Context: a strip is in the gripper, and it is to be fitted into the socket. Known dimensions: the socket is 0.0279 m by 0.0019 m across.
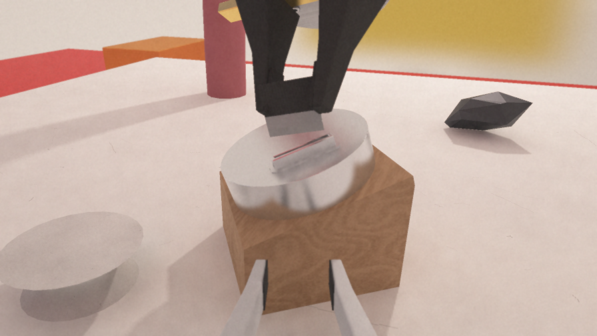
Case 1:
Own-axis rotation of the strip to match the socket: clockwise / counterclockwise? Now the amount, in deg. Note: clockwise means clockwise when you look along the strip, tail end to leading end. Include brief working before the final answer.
Across its leading end, its midline runs from [271, 136] to [322, 130]
Matched to the socket, that would run from [270, 141] to [321, 125]
So it's rolled about 29° clockwise
=> 29° counterclockwise
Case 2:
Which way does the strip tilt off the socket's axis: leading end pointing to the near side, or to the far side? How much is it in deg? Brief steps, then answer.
Leading end at [296, 133]
20 mm back along its center line: [287, 92]
If it were straight, that would be at [284, 94]
The difference has a component of 1.0 px to the far side
At about 0.7 px/mm, that's 1.0 / 0.7 = 1.4 mm
Its tail end leans asin(1.4 / 20) = 4° that way, so its leading end points to the near side
=> 4° to the near side
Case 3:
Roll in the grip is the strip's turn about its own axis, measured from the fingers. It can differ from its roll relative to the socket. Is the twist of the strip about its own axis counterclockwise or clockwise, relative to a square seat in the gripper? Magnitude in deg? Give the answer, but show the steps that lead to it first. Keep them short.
Across its leading end, its midline runs from [271, 136] to [322, 130]
Square in the fingers, that would run from [274, 133] to [320, 133]
So it's rolled about 17° counterclockwise
=> 17° counterclockwise
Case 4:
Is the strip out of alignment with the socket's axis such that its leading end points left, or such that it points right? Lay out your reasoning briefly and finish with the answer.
Leading end at [296, 133]
20 mm back along its center line: [287, 92]
If it were straight, that would be at [284, 94]
The difference has a component of 3.3 px right
At about 2.24 px/mm, that's 3.3 / 2.24 = 1.5 mm
Its tail end leans asin(1.5 / 20) = 4° that way, so its leading end points left
=> left
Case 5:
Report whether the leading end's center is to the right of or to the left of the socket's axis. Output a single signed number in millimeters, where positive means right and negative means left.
-0.4
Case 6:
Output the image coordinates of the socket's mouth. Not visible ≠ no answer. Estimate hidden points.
[301, 146]
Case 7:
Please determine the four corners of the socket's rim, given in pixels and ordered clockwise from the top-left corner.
[273, 156], [327, 134], [329, 135], [274, 157]
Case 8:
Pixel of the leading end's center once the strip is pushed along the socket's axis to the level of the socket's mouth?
[300, 144]
